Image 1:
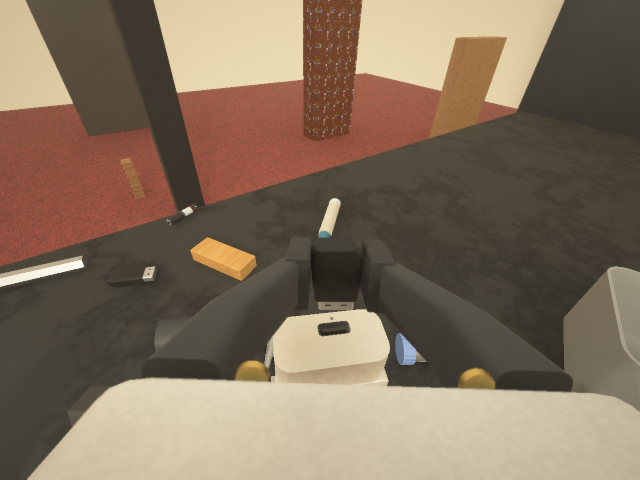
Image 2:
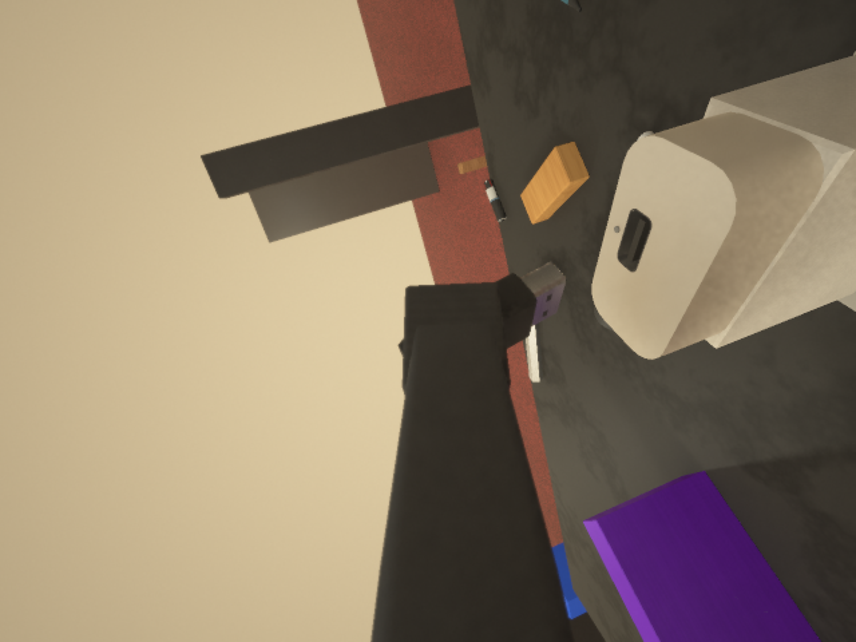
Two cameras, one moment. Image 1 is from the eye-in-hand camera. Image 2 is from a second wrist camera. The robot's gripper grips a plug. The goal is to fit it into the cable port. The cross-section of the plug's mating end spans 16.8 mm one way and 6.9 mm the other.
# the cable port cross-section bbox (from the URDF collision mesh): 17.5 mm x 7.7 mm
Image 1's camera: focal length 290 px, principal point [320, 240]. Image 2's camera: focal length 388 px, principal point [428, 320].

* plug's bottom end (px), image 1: [335, 304]
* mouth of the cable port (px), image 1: [334, 328]
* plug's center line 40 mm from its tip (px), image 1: [336, 249]
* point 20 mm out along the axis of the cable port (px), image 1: [336, 305]
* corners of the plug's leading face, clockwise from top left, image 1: [318, 297], [352, 297], [353, 310], [318, 310]
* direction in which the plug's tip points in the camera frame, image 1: [0.03, 0.69, 0.73]
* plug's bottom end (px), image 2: [553, 288]
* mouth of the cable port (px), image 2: [633, 241]
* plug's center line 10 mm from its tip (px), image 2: [521, 306]
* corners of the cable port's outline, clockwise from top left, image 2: [632, 207], [652, 221], [634, 273], [616, 258]
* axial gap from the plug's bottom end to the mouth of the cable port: 27.5 mm
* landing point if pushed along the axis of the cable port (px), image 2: [643, 256]
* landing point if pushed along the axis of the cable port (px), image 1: [332, 336]
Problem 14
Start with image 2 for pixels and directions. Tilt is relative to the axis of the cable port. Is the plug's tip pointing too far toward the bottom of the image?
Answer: No
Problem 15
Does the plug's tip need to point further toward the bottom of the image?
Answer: Yes
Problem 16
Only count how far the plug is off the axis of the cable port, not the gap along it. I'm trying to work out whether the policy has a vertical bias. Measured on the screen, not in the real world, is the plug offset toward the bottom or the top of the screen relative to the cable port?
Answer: Bottom
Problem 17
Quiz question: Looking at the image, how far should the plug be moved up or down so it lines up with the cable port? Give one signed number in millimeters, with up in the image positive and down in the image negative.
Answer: +4.8 mm
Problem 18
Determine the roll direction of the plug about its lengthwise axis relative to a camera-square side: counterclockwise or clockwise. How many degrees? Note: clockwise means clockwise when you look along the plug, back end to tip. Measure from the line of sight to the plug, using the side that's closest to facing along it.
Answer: counterclockwise, 26 degrees
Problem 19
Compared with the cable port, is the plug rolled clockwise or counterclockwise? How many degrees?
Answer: clockwise, 10 degrees
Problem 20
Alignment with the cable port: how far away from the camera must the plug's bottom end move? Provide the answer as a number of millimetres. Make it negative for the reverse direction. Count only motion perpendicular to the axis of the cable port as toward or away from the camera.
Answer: +1.8
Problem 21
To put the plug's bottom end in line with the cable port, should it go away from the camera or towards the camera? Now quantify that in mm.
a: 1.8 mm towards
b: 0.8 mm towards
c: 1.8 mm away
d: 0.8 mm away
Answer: c
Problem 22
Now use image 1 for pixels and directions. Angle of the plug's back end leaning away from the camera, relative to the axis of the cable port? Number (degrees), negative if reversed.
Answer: -8
